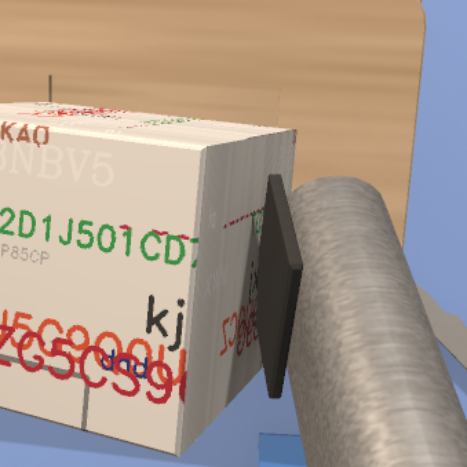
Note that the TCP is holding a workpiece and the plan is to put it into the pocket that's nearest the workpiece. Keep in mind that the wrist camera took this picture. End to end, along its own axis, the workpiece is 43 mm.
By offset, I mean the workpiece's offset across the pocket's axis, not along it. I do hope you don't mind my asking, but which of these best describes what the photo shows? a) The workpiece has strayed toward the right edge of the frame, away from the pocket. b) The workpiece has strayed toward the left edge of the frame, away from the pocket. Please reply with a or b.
a
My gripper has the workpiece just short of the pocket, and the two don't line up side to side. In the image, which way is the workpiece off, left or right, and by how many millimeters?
Right, 2.1 mm
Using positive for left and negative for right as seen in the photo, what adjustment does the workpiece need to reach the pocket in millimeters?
+2.1 mm
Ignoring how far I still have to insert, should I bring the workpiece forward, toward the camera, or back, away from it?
I should bring it back.
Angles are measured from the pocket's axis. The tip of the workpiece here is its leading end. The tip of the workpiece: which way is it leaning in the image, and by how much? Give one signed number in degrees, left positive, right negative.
-18°
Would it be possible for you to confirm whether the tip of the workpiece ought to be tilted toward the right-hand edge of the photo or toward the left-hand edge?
It ought to be tilted toward the left-hand edge.
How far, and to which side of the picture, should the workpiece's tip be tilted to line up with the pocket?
18° to the left
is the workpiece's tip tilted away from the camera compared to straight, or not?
yes
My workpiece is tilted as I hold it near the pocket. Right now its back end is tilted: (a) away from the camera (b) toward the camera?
b
